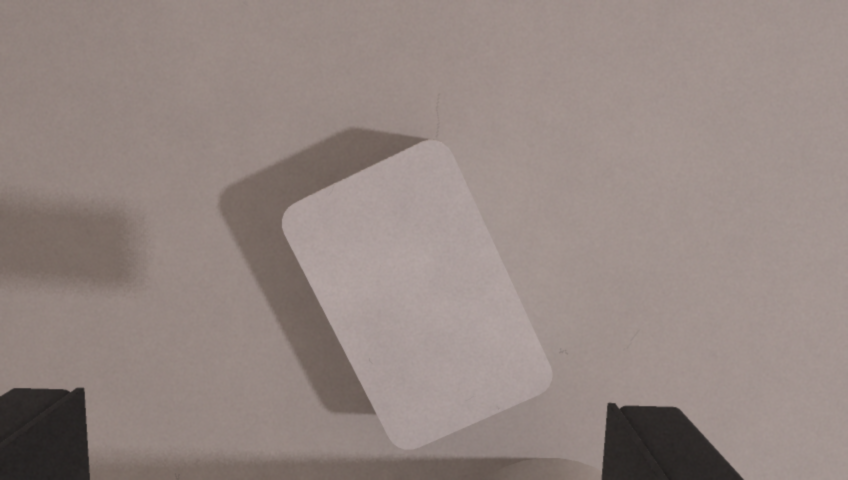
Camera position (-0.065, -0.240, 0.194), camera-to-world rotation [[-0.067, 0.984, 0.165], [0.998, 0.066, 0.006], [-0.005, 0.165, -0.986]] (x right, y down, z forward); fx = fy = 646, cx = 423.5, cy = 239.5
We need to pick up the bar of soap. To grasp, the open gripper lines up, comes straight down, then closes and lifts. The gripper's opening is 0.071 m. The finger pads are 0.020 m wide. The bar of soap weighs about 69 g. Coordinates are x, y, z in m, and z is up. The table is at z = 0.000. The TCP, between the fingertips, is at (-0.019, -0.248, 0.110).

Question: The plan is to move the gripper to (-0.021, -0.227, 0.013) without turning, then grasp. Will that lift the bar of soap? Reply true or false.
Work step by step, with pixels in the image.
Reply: Open fingertips: (336, 287) and (583, 294)
Their height above the table: 0.013 m
Way in: a finger hits the bar of soap at (328, 319).
Answer: false

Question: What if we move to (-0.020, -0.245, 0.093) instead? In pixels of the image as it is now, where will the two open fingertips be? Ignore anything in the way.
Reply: (162, 405) and (593, 417)

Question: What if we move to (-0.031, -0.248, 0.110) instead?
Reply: (88, 377) and (611, 392)
